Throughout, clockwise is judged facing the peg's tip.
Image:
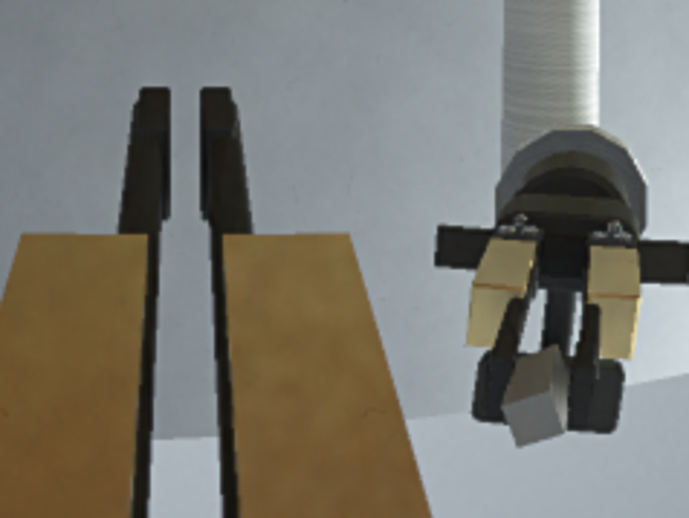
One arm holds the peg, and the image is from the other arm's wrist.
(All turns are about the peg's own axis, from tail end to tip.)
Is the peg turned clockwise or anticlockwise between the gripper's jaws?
Anticlockwise
